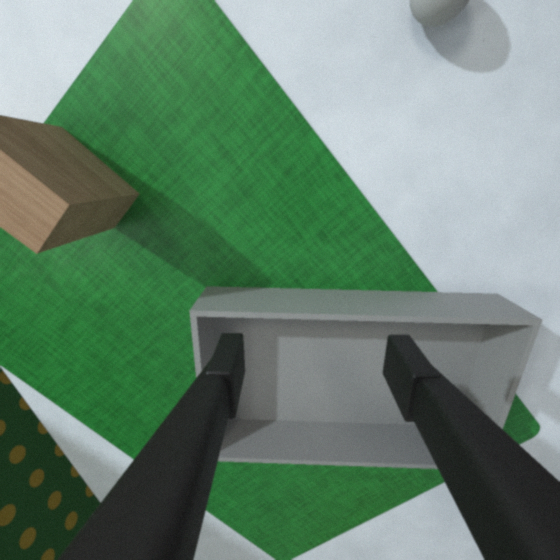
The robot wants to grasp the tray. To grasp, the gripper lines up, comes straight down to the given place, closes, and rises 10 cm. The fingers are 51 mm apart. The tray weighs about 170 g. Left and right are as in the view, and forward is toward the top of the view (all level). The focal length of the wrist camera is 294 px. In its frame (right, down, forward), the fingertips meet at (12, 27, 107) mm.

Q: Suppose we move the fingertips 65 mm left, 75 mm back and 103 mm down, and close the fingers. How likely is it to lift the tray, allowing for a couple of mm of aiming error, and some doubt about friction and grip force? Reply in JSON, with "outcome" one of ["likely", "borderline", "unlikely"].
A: {"outcome": "likely"}
